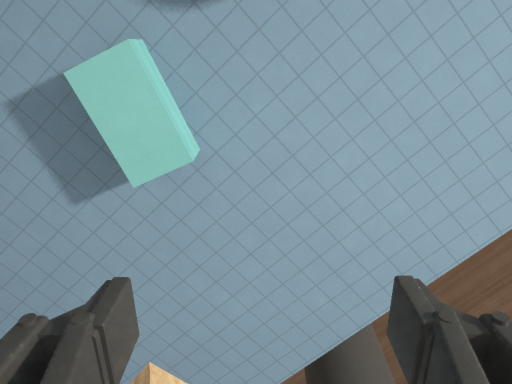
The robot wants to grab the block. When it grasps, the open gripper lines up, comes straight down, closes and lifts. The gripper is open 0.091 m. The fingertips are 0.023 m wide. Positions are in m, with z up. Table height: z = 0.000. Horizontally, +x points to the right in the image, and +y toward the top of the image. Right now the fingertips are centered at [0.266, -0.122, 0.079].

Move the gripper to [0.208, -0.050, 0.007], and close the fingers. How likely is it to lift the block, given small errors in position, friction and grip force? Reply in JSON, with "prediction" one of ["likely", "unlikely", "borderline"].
{"prediction": "likely"}
